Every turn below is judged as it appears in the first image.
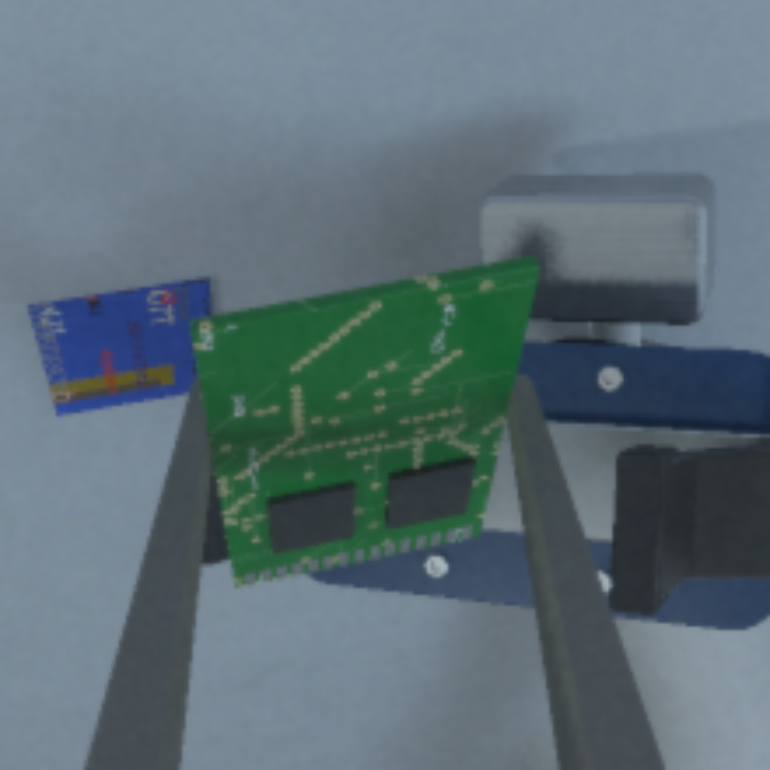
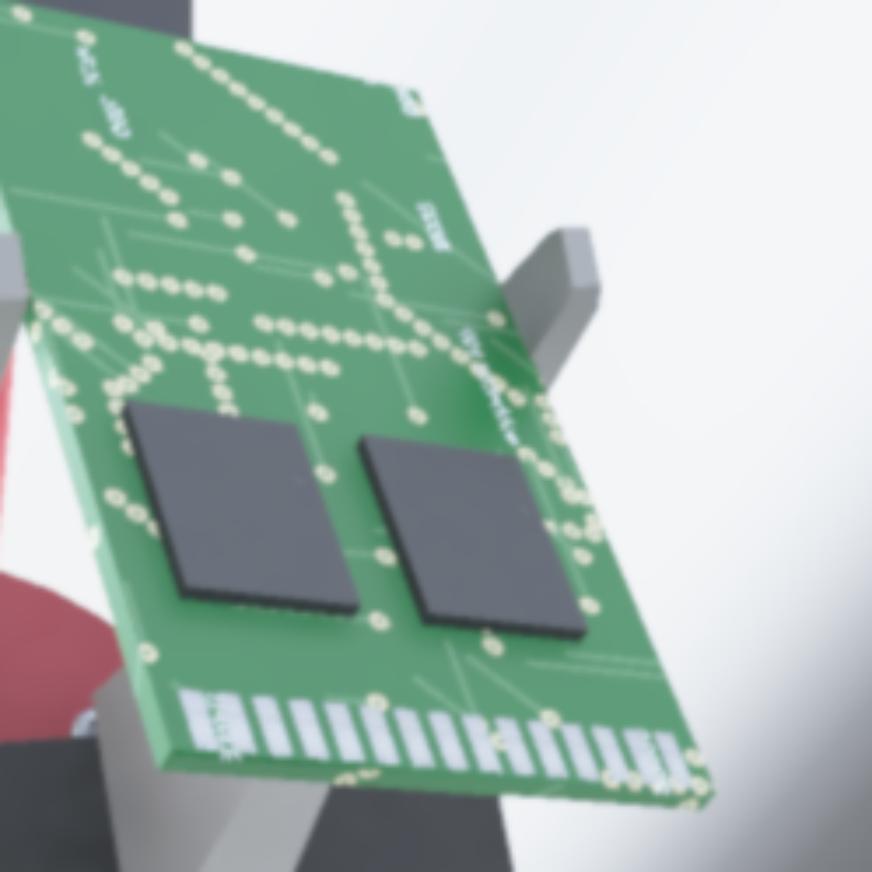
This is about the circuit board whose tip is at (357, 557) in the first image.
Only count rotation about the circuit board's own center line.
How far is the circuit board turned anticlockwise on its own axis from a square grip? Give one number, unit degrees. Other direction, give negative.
+13
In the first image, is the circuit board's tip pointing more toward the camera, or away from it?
Away
